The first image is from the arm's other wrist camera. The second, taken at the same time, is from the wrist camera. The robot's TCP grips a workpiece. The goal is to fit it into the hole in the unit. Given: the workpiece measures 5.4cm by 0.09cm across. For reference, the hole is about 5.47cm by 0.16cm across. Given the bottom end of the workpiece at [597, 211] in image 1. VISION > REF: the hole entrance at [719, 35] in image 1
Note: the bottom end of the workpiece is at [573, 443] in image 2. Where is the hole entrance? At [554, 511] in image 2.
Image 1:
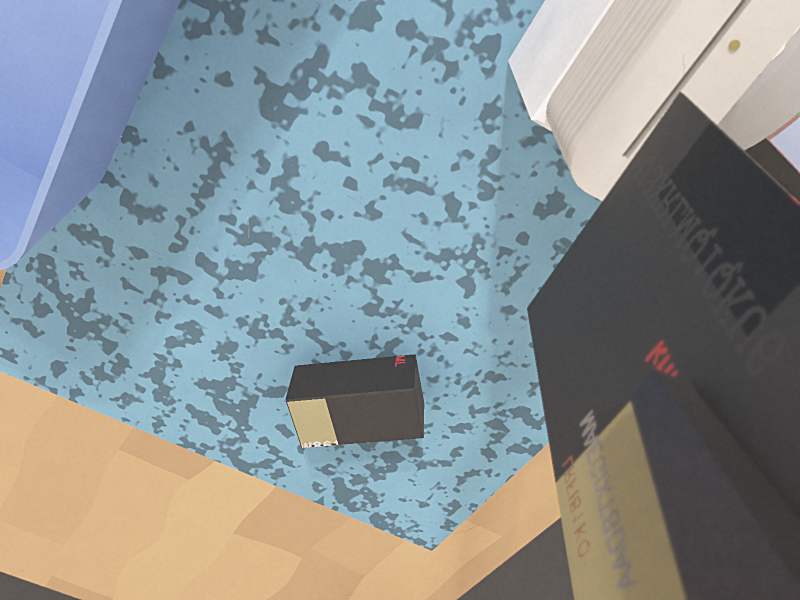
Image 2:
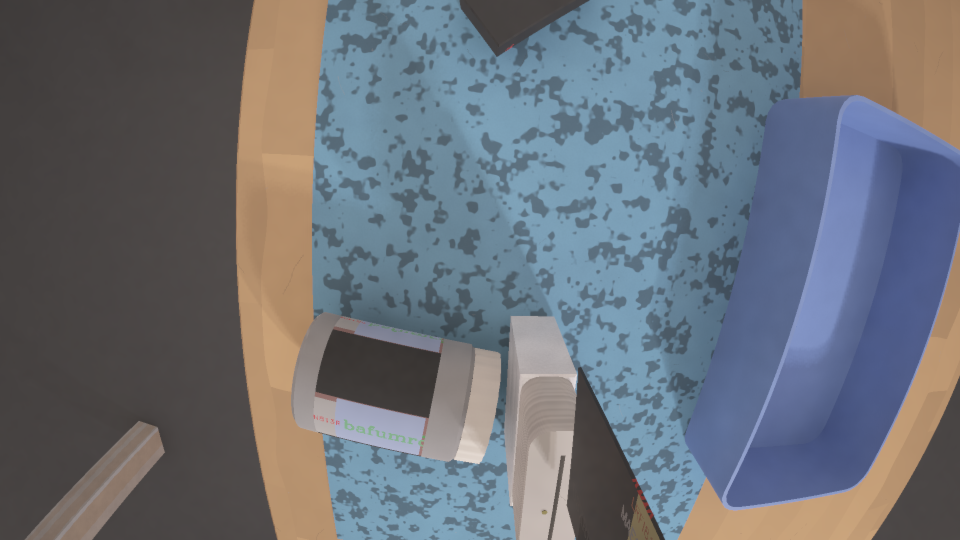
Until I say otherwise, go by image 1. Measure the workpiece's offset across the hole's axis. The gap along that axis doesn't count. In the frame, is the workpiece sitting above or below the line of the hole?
Below

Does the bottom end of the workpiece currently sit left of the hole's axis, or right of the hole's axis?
left

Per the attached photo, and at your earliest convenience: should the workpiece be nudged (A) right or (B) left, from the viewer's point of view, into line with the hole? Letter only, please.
A

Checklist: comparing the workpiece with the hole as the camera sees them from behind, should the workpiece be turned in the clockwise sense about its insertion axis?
Yes

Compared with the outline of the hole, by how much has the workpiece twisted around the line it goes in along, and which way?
Anticlockwise, 3°.

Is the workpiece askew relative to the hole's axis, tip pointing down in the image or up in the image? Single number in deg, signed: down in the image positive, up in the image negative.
1
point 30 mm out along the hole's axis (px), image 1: [794, 79]
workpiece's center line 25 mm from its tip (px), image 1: [623, 273]
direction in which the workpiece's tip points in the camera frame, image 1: [0.07, -0.54, 0.84]
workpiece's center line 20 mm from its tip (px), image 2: [588, 487]
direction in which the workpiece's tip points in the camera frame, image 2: [-0.06, -0.26, 0.96]
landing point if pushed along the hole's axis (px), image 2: [569, 429]
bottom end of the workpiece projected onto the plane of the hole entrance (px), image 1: [589, 196]

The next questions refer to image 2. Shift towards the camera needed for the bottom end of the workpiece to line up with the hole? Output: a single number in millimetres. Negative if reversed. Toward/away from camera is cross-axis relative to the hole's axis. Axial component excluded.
-36
